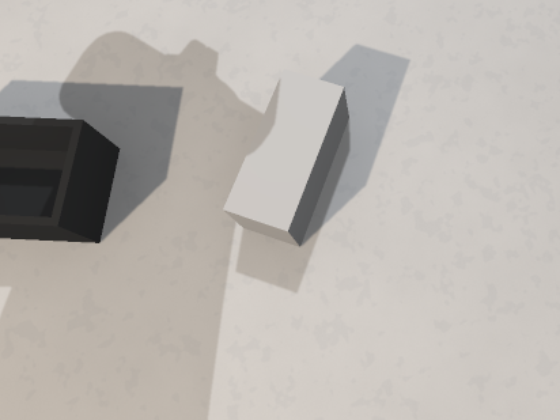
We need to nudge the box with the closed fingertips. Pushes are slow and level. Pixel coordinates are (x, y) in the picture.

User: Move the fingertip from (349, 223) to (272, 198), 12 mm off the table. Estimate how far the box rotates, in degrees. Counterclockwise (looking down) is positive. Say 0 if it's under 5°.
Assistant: -45
